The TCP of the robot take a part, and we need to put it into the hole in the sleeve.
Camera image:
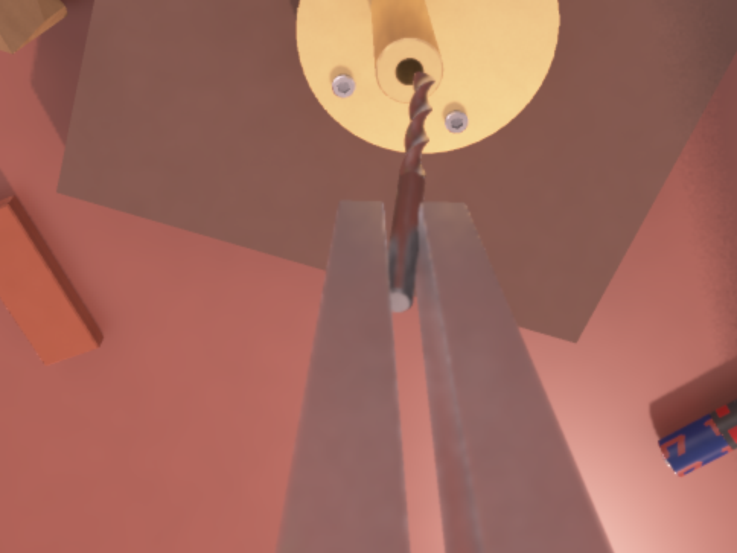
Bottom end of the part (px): (424, 77)
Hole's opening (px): (409, 71)
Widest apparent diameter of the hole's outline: 29 px
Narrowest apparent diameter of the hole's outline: 27 px
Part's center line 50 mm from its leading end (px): (404, 242)
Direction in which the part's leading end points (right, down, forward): [0.15, -0.59, 0.79]
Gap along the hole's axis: 6 mm
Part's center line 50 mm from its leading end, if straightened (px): (450, 195)
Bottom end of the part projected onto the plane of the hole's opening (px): (422, 67)
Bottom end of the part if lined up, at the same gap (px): (411, 82)
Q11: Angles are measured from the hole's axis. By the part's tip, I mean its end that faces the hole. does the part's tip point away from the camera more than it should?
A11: no
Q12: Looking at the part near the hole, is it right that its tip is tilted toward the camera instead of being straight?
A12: Yes
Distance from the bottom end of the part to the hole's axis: 3 mm
